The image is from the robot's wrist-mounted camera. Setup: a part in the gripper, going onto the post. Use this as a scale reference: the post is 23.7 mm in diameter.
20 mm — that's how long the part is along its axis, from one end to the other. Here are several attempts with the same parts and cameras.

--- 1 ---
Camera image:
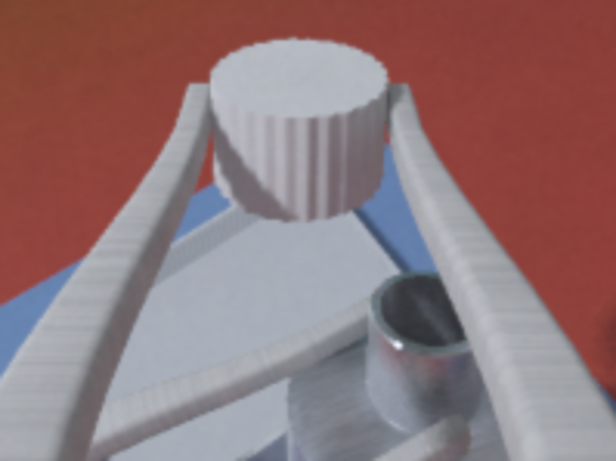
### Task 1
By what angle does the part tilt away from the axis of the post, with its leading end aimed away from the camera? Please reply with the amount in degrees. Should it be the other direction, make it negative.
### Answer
+1
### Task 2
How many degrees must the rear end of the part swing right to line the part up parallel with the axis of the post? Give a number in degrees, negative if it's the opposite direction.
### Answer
0
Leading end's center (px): (299, 170)

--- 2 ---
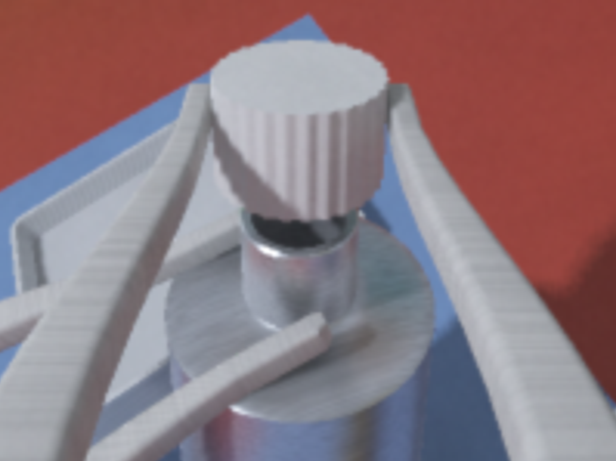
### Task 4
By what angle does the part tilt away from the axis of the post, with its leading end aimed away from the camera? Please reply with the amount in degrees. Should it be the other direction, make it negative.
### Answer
-7
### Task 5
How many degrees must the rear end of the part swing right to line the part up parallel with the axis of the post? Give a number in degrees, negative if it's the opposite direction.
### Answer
-1
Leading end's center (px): (299, 170)

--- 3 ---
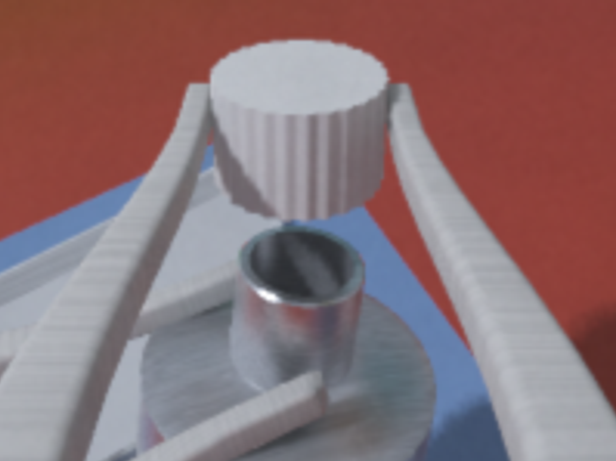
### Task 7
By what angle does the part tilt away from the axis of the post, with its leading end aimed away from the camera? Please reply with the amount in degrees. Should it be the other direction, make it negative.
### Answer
+3
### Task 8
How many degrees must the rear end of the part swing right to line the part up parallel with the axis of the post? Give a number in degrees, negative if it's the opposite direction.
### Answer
+5
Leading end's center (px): (299, 170)

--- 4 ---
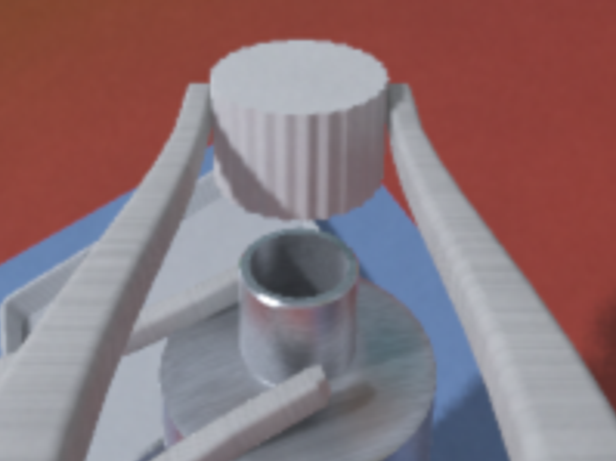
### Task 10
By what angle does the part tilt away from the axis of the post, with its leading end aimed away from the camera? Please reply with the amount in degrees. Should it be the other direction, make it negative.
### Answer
0
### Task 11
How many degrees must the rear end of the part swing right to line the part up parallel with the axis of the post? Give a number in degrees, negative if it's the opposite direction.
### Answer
0
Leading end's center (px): (299, 170)

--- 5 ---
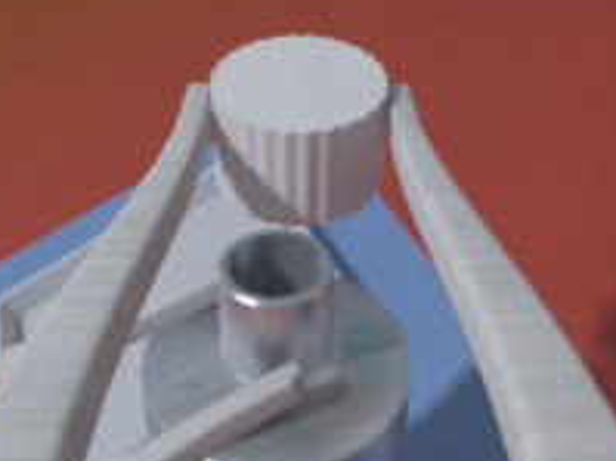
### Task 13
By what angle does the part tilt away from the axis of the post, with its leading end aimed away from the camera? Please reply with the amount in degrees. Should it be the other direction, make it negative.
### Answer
+8
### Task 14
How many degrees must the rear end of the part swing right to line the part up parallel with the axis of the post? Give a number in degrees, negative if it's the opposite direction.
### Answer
0
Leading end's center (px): (299, 168)

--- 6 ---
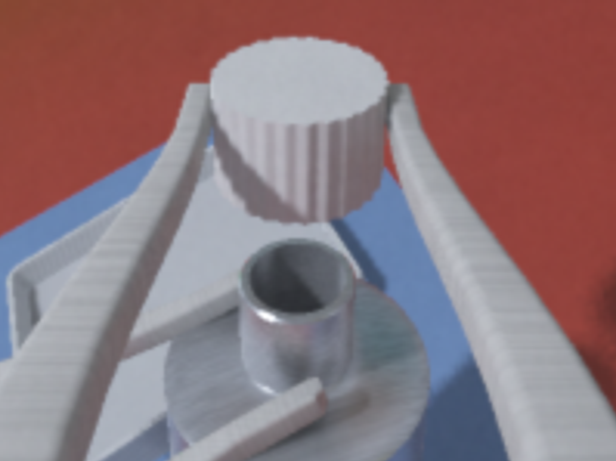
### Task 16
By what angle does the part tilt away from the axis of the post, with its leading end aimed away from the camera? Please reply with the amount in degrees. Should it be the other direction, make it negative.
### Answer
0
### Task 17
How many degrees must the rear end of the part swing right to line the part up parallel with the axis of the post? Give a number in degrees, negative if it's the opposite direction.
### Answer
0
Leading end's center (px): (298, 169)

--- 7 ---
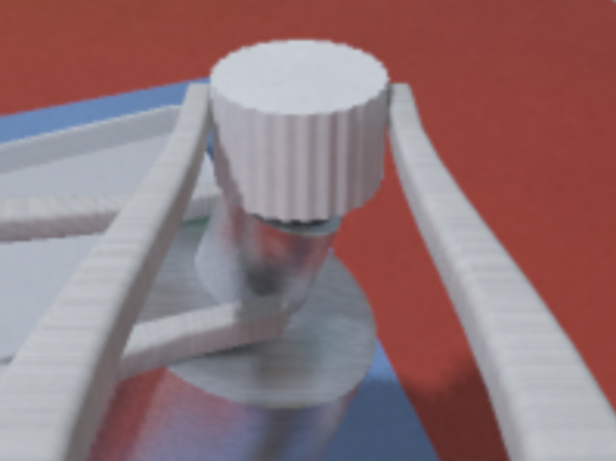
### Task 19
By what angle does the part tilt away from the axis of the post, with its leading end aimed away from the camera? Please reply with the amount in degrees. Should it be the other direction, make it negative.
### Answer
+6
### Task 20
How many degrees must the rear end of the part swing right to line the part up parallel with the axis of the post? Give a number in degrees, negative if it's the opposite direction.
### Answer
+20
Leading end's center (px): (299, 170)

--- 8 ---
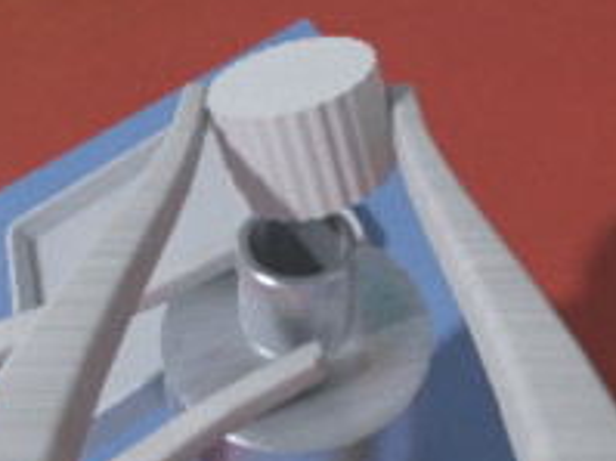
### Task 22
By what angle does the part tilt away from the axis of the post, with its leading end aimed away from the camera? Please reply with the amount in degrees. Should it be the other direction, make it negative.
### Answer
-8
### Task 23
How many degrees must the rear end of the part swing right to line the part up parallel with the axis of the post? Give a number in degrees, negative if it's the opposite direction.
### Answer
+14
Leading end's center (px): (316, 169)
